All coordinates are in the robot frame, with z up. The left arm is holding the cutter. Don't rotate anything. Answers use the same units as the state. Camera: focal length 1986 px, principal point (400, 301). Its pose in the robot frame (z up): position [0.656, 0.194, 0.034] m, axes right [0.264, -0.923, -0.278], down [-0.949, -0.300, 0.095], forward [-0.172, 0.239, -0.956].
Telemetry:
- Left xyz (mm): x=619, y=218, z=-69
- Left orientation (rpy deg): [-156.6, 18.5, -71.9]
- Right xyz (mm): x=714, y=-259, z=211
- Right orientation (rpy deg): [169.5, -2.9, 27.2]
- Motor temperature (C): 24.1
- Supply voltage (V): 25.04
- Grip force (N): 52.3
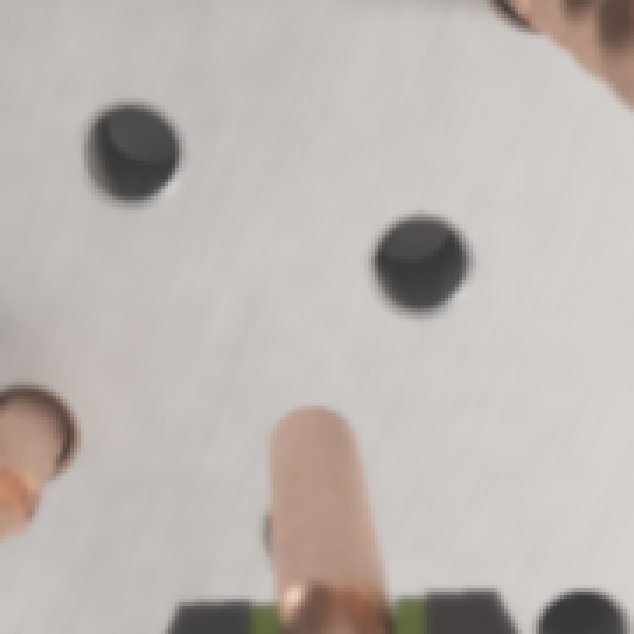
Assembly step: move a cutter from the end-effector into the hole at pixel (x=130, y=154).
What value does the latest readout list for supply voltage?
25.04 V
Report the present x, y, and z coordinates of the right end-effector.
x=714, y=-259, z=211
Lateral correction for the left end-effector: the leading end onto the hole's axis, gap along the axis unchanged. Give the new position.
x=632, y=236, z=-62
